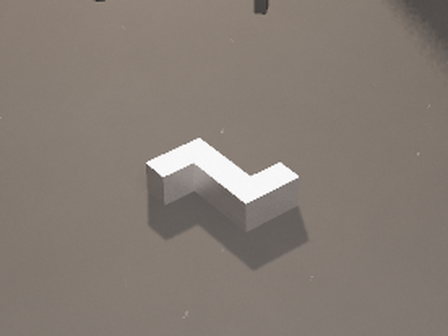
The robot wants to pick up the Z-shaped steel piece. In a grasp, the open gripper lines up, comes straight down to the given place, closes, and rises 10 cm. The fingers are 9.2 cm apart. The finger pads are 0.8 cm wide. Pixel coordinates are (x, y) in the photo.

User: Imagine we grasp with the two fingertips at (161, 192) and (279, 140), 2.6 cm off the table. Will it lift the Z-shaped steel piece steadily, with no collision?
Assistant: No.
